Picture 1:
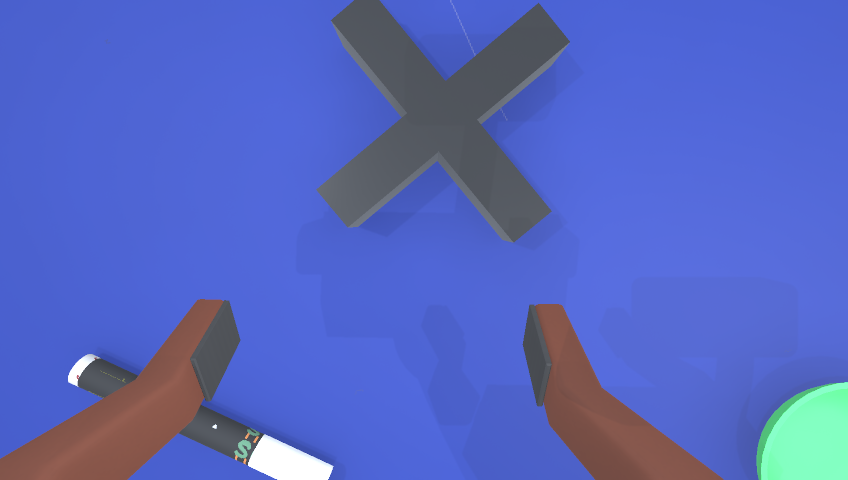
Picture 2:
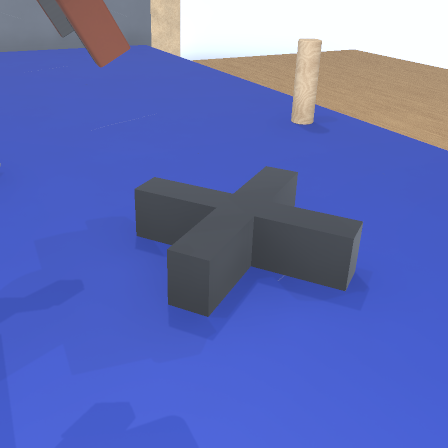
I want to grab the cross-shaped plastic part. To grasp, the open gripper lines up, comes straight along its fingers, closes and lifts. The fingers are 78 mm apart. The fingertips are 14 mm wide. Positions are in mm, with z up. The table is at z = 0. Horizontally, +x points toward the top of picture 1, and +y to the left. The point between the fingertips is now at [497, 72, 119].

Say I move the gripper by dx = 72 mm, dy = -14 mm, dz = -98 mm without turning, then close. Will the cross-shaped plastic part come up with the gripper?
Yes

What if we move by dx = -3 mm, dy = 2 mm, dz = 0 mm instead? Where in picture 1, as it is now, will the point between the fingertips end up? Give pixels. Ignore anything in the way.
[373, 335]

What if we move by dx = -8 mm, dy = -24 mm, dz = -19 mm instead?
[465, 333]

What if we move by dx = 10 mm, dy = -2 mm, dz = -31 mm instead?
[396, 271]

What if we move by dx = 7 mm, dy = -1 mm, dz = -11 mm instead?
[389, 289]

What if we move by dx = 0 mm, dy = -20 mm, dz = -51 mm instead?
[446, 293]

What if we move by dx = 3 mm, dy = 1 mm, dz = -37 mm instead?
[388, 290]
